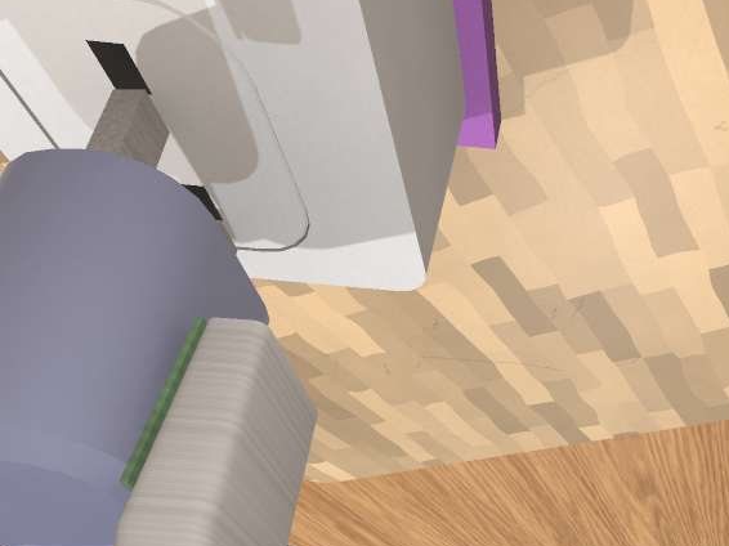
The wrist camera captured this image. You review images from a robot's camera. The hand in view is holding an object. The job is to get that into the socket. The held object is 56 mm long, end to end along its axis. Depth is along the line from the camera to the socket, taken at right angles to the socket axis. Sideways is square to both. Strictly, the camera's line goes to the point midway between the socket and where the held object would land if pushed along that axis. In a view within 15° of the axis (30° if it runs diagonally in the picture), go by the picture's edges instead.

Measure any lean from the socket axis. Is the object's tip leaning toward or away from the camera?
It's leaning away from the camera.

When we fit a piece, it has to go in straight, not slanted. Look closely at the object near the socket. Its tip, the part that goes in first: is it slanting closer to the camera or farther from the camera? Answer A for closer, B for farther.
B

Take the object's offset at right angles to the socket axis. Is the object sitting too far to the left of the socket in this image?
No

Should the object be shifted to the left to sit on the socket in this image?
Yes

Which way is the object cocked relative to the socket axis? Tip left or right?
left

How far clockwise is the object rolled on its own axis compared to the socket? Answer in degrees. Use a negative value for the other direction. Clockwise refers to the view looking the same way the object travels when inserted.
-1

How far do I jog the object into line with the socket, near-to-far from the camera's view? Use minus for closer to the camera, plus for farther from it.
-3.9 mm
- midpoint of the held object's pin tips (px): [183, 177]
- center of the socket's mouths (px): [163, 142]
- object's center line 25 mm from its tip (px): [138, 306]
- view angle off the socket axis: 50 degrees

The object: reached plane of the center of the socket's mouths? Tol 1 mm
yes
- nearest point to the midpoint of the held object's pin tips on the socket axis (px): [161, 145]
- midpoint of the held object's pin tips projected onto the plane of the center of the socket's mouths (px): [185, 174]
